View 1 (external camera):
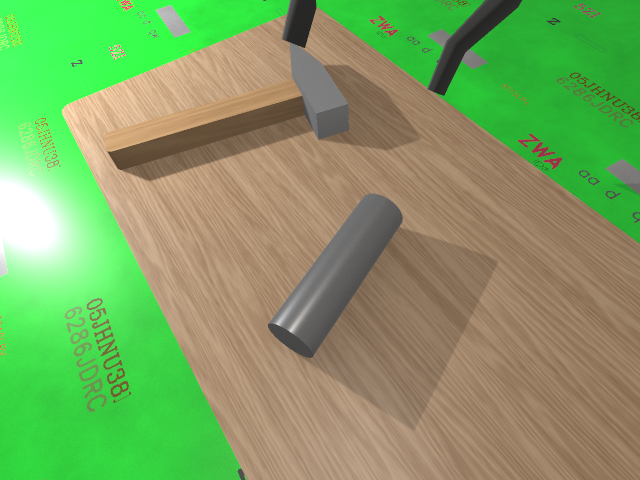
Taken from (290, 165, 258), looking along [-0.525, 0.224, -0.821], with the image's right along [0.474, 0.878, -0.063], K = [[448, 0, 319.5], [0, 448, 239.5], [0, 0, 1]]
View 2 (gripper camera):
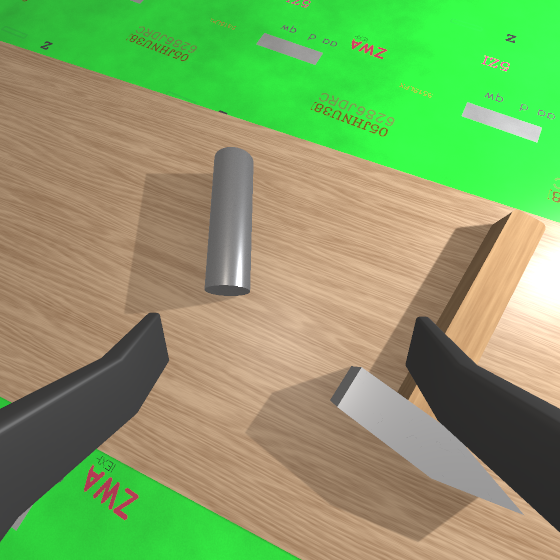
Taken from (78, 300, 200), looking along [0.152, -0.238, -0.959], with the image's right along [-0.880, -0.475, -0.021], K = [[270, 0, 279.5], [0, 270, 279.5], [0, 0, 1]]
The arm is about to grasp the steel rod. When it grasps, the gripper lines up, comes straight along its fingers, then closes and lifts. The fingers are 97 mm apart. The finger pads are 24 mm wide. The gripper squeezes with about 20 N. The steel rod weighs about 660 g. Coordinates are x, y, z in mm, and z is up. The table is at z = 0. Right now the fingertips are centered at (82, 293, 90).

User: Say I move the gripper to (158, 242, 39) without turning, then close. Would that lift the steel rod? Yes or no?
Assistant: No

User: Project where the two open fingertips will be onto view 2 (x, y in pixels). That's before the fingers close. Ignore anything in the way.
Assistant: (149, 219) and (293, 220)
